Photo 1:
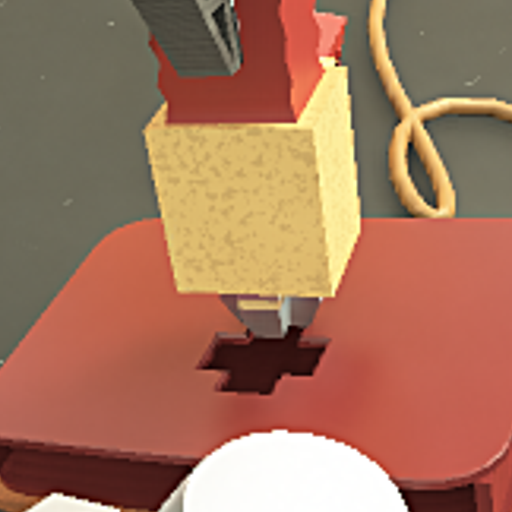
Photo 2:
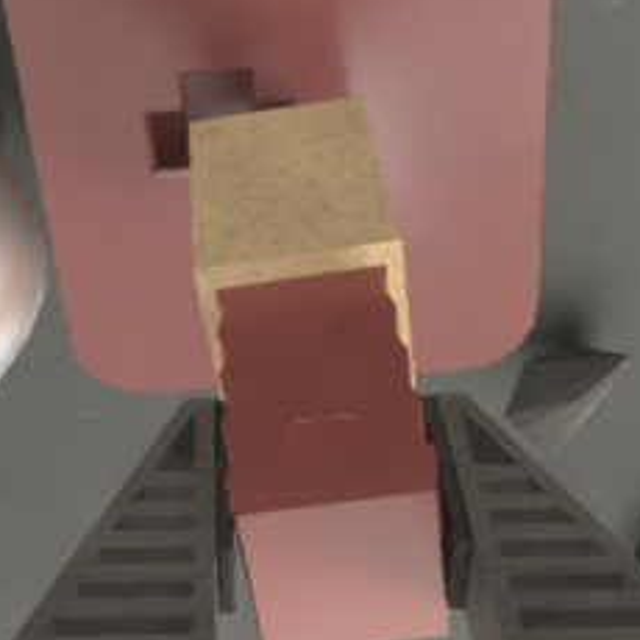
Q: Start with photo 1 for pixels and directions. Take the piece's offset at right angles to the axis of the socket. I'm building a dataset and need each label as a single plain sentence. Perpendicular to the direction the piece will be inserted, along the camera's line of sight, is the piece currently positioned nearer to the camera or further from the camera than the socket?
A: It is positioned further from the camera.

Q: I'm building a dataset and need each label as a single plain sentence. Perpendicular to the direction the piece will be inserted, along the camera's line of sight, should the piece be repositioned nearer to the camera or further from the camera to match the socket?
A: It should be repositioned nearer to the camera.

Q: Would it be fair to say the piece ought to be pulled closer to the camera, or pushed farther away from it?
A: pulled

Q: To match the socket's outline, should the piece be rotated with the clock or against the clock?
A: with

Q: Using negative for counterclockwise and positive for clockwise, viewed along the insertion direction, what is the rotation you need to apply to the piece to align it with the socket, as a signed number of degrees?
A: +4°

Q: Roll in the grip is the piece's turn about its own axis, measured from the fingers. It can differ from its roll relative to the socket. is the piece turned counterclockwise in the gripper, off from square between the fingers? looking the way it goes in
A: yes

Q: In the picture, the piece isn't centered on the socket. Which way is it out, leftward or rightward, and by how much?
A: Rightward, 5 mm

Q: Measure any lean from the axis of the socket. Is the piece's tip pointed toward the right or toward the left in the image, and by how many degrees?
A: Toward the left, 3°

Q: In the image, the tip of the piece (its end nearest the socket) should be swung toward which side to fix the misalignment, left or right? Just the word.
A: right
